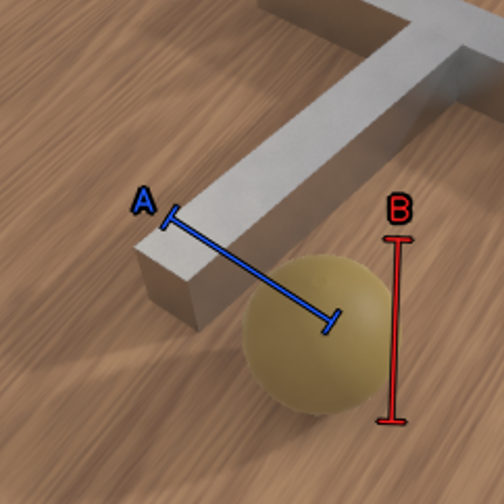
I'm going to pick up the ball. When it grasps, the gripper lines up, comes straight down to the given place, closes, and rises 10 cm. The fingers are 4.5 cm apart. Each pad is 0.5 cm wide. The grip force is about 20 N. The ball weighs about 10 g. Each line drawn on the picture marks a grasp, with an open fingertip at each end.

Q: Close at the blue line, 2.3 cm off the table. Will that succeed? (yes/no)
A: no
